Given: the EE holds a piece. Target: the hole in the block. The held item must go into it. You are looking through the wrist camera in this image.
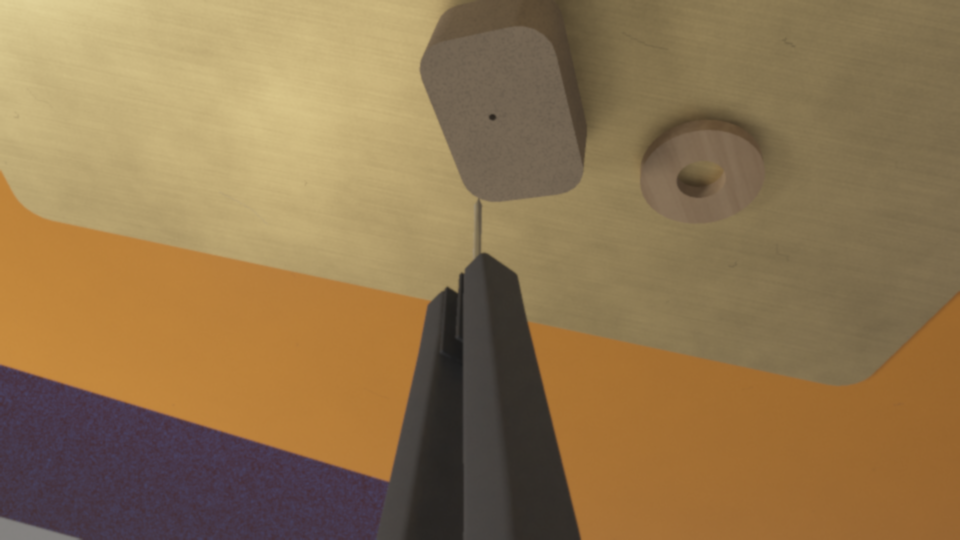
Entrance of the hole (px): (492, 117)
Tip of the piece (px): (478, 198)
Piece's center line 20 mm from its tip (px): (477, 241)
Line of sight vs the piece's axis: 37.7°
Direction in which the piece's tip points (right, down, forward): [0.01, -0.69, 0.72]
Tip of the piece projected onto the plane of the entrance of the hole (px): (497, 125)
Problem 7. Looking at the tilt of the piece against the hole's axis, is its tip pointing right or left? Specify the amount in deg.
Left, 7.9°
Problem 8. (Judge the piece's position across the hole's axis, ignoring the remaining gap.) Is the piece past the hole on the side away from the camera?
Yes
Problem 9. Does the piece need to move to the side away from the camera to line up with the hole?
No
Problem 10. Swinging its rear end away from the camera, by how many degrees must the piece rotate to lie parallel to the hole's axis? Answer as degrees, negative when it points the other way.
5.0
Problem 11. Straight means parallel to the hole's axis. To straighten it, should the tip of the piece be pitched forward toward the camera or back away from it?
The tip should be pitched forward toward the camera.
